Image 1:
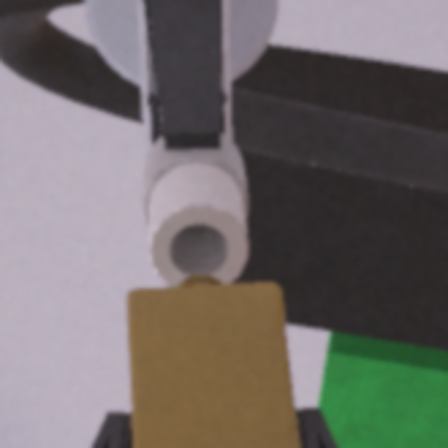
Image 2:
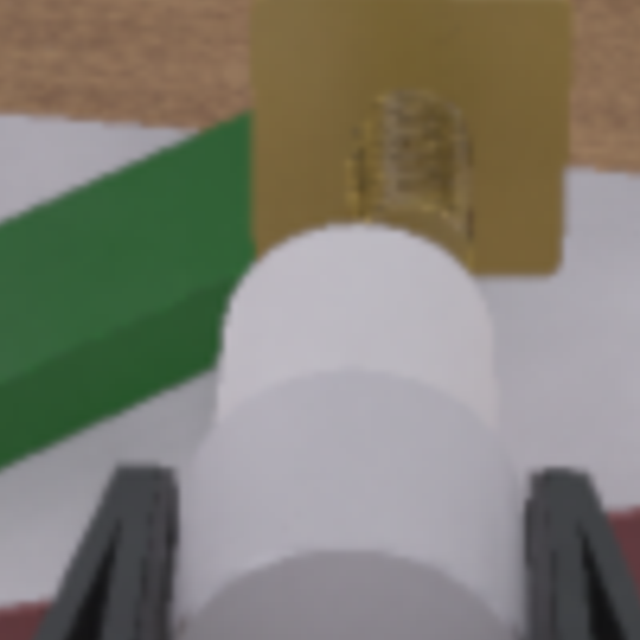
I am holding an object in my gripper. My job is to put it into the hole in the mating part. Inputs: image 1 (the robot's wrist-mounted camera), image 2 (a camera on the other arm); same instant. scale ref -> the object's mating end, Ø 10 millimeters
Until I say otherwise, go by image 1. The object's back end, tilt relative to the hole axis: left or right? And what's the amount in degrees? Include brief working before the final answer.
Tip at (200, 295)
30 mm back along its center line: (208, 381)
If it were straight, that would be at (206, 381)
The difference has a component of 1.6 px right
At about 6.03 px/mm, that's 1.6 / 6.03 = 0.3 mm
Its back end leans asin(0.3 / 30) = 1° that way, so its tip points left
Answer: Right, 1 deg
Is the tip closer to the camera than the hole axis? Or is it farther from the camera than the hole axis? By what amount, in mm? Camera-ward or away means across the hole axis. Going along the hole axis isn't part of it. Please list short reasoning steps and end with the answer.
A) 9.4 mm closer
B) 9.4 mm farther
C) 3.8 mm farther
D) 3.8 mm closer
Image 1: tip at (200, 295), hole at (199, 250)
Image 2: tip at (410, 260), hole at (358, 339)
Let g be the gap along the axis, d the offset away from image 1's camera, and s the offset to the right in image 1
s ≈ -0.2 mm
In image 1 it looks 8.5 mm out along the axis: 0.44 g + 0.9 d = 8.5
In image 2 it looks 6.2 mm out along the axis: 0.52 g - 0.85 s = 6.2
Solving: g = 11.6 mm, d = 3.8 mm
Answer: C
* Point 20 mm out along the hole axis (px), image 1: (202, 299)
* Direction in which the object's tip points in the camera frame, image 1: [-0.05, -0.59, 0.80]
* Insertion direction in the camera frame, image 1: [-0.04, -0.59, 0.80]
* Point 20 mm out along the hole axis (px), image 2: (362, 208)
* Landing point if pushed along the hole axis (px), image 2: (410, 339)
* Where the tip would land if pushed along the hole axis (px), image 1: (199, 267)
